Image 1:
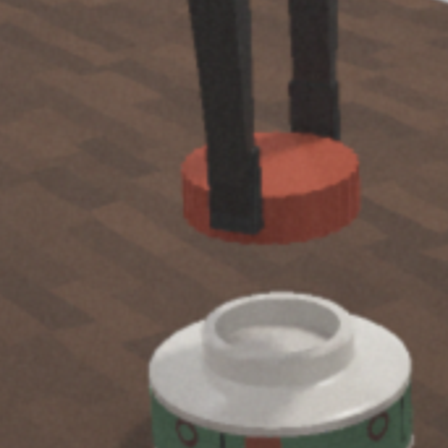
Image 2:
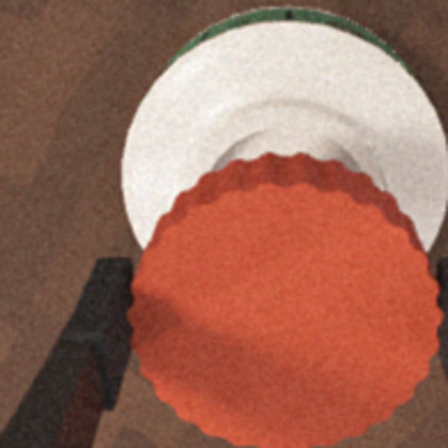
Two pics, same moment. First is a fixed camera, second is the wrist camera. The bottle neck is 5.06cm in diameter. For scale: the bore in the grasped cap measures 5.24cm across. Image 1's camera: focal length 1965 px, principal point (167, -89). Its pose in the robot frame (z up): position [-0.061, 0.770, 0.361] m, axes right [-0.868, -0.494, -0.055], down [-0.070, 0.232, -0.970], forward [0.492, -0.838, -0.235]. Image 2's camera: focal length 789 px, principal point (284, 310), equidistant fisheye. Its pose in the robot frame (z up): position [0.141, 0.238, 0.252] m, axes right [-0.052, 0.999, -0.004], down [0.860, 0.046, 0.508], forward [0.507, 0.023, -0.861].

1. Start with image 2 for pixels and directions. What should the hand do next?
It's lined up and straight, so slide it straight on.
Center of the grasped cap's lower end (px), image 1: (271, 209)
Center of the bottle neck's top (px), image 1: (277, 324)
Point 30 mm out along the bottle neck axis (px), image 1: (273, 240)
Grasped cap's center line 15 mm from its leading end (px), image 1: (269, 166)
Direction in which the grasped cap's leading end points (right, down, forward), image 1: [0.06, 0.97, 0.24]
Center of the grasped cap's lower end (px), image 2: (284, 288)
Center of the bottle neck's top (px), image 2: (286, 207)
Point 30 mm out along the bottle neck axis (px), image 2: (285, 263)
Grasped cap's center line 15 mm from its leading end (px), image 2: (284, 328)
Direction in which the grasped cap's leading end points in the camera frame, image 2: [0.00, -0.51, 0.86]
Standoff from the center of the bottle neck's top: 40.7 mm
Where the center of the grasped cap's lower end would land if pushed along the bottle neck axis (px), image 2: (285, 207)
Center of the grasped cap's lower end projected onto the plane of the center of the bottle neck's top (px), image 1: (277, 324)
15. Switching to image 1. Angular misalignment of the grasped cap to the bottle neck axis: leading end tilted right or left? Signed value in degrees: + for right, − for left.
0
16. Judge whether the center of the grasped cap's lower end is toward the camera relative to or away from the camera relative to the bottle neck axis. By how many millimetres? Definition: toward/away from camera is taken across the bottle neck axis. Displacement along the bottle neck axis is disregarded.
Away, 0.2 mm
